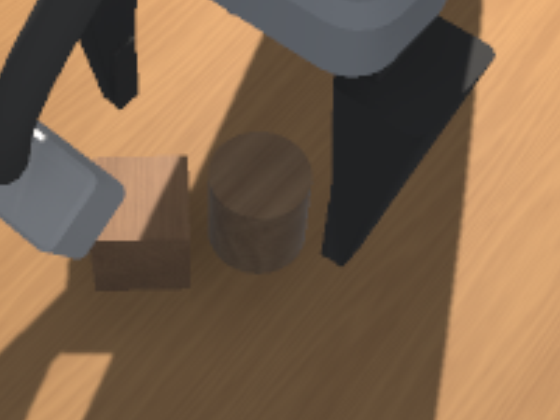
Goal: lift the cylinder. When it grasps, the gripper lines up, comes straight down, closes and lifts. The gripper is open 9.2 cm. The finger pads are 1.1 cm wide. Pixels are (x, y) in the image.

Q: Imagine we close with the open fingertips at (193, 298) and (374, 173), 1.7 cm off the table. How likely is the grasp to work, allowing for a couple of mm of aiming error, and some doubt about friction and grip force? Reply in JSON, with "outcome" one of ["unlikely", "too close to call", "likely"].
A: {"outcome": "too close to call"}
